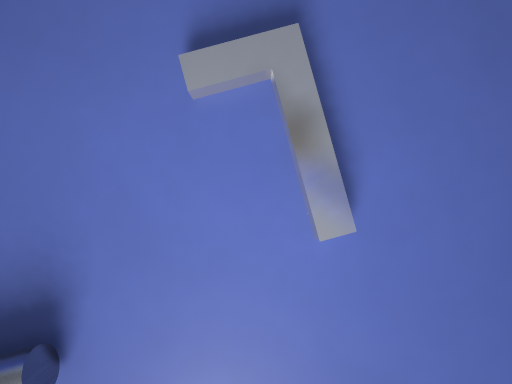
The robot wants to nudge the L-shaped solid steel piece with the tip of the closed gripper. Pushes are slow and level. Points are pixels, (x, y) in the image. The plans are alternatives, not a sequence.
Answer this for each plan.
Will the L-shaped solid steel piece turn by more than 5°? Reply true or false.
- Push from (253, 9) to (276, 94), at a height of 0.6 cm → false
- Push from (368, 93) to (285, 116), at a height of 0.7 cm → false
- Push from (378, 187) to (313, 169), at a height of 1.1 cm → true
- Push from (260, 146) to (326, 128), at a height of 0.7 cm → true
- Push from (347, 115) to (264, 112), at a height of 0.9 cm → false
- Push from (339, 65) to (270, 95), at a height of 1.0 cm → true
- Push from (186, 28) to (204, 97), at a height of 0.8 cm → true
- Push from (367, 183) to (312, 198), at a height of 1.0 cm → true
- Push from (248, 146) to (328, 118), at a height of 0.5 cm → true
